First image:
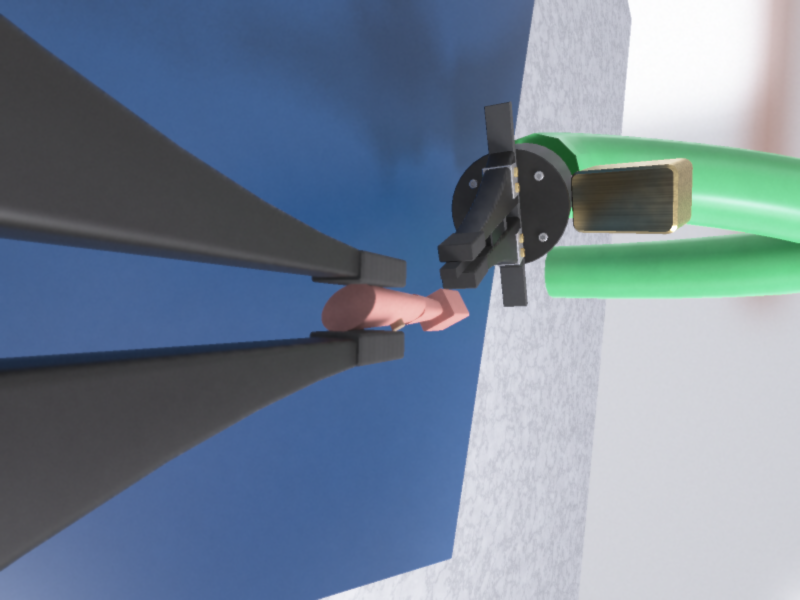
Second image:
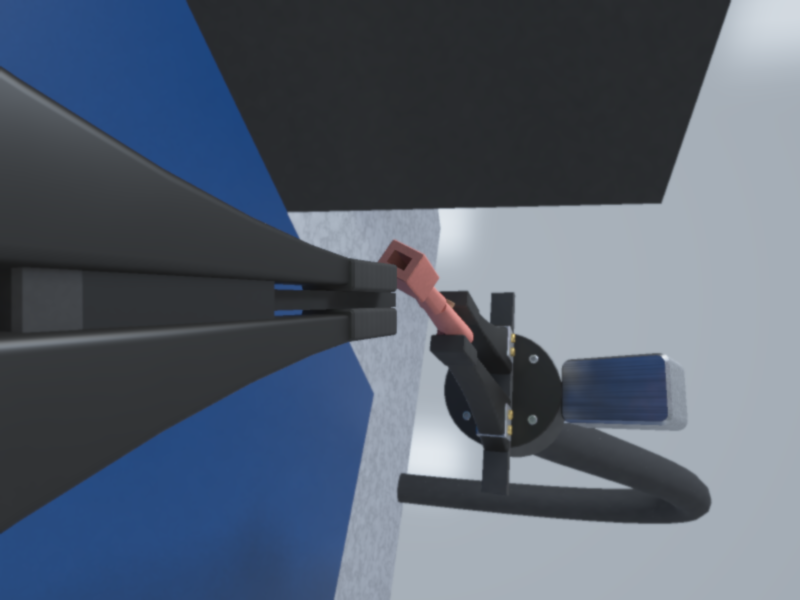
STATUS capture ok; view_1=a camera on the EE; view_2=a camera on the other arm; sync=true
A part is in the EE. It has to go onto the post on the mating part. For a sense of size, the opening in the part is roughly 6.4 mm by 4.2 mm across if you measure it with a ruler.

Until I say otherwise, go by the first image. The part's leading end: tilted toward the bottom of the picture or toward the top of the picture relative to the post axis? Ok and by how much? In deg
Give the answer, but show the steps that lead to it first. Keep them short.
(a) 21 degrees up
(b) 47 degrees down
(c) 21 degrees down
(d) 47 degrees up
Leading end at (449, 310)
50 mm back along its center line: (378, 308)
If it were straight, that would be at (396, 382)
The difference has a component of 63.8 px toward the top of the picture
At about 3.61 px/mm, that's 63.8 / 3.61 = 17.7 mm
Its back end leans asin(17.7 / 50) = 21° that way, so its leading end points toward the bottom of the picture
=> c

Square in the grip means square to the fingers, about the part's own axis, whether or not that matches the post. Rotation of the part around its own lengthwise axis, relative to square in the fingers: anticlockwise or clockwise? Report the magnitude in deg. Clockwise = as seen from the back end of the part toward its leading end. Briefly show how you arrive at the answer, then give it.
Across its leading end, its midline runs from (443, 298) to (455, 322)
Square in the fingers, that would run from (449, 296) to (449, 324)
So it's rolled about 29° anticlockwise
=> anticlockwise, 29 degrees

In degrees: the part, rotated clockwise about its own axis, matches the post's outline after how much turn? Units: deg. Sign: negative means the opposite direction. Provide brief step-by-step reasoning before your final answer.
Across its leading end, its midline runs from (443, 298) to (455, 322)
Matched to the post, that would run from (449, 296) to (449, 324)
So it's rolled about 27° anticlockwise
=> 27

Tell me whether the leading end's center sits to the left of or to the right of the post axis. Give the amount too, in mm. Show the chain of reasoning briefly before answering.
Leading end at (449, 310), post at (448, 274)
Gap along the axis ≈ 6.5 mm
Pushed straight on, it lands at (454, 303)
Its miss has a component of 7.4 px to the right
Scale that way ≈ 2.8 px/mm
Offset = 7.4 / 2.8 = 2.6 mm
=> right, 2.6 mm

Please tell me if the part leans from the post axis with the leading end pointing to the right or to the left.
right

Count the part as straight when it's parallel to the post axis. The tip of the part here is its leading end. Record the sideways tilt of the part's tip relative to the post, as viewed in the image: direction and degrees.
Right, 7°

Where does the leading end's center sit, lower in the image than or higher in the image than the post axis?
lower

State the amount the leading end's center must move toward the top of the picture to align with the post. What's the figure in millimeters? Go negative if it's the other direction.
10.7
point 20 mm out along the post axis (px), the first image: (430, 293)
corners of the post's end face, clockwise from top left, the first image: (439, 269), (455, 268), (457, 278), (440, 279)
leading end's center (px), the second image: (399, 260)
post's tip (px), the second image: (385, 299)
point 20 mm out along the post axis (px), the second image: (416, 299)
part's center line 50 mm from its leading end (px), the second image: (446, 320)
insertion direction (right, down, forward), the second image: [-0.43, 0.00, -0.90]
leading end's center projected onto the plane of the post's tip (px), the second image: (388, 258)

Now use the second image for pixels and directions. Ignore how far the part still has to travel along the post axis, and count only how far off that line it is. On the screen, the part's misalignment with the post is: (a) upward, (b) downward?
(a) upward

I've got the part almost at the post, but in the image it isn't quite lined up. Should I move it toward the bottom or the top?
bottom
